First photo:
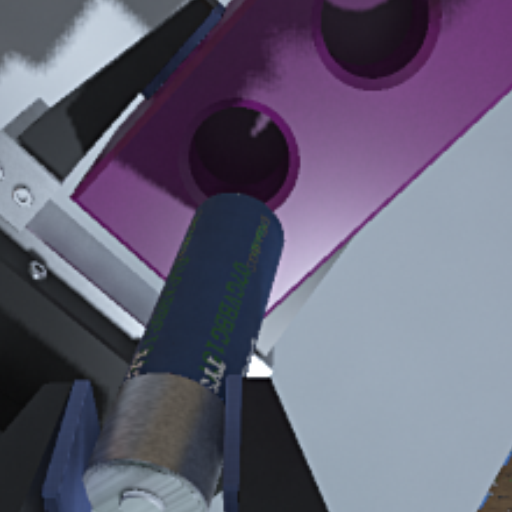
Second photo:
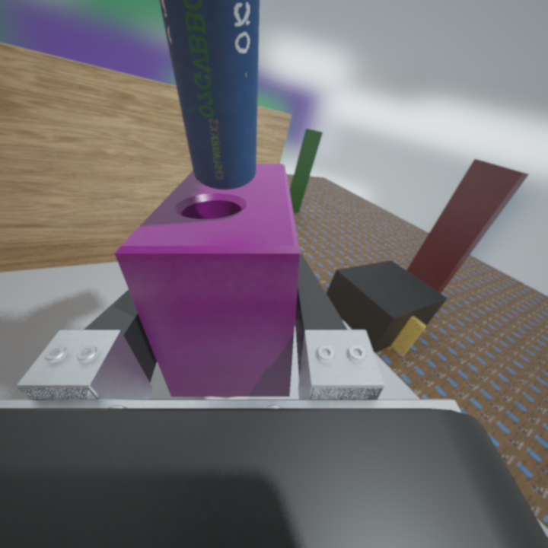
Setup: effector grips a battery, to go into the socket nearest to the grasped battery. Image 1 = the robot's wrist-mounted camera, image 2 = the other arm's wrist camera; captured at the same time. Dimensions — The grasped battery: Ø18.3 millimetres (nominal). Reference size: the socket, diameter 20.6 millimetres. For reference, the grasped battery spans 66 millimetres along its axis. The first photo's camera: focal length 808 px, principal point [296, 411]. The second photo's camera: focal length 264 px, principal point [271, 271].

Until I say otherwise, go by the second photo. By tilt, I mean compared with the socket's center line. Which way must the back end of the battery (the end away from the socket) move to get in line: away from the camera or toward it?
Away from the camera
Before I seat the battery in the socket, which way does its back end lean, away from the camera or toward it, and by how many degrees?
Toward the camera, by 20 degrees.
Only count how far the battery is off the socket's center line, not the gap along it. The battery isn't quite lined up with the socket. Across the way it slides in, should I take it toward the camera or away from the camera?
away
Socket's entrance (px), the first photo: [239, 162]
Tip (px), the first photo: [238, 233]
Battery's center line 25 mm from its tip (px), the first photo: [208, 317]
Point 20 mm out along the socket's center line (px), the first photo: [237, 189]
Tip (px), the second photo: [225, 171]
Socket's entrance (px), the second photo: [211, 204]
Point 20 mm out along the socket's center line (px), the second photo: [202, 141]
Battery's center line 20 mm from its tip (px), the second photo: [218, 95]
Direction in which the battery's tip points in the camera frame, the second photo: [-0.07, 0.58, 0.81]
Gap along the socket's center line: 13.2 mm
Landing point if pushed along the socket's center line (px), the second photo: [229, 213]
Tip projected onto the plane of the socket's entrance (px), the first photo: [239, 212]
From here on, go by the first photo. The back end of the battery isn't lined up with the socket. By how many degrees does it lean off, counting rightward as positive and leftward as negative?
-10°
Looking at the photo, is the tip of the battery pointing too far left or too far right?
It's pointing too far right.
